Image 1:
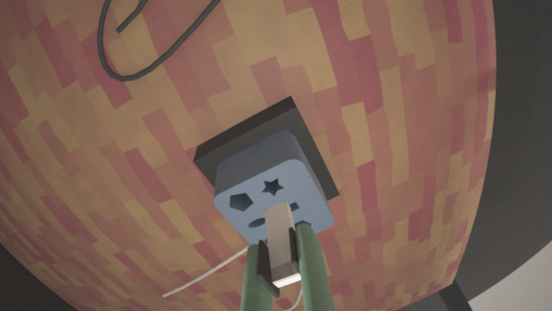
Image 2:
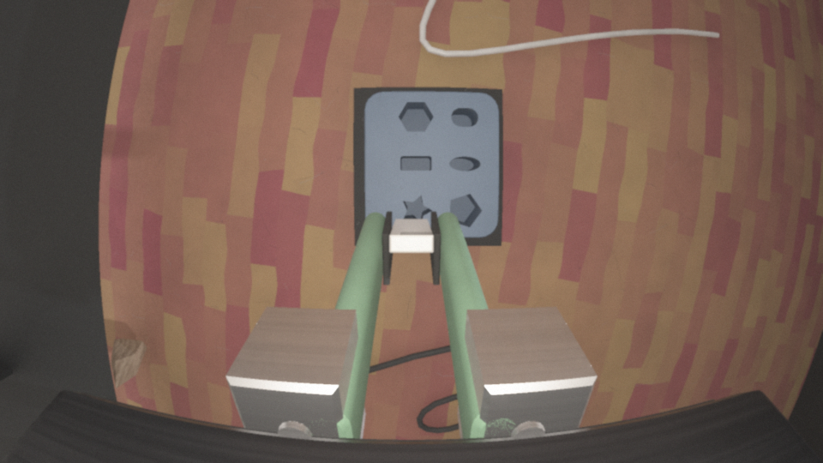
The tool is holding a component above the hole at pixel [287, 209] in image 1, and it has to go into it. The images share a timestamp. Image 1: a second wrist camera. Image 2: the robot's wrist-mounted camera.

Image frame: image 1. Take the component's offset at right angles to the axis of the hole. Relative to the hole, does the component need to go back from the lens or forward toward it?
Back from the lens, 29 mm.
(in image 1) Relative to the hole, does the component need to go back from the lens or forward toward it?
Back from the lens, 29 mm.
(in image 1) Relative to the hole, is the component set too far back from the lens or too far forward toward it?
Too far forward toward the lens, 29 mm.
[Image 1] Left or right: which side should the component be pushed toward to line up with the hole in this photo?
right
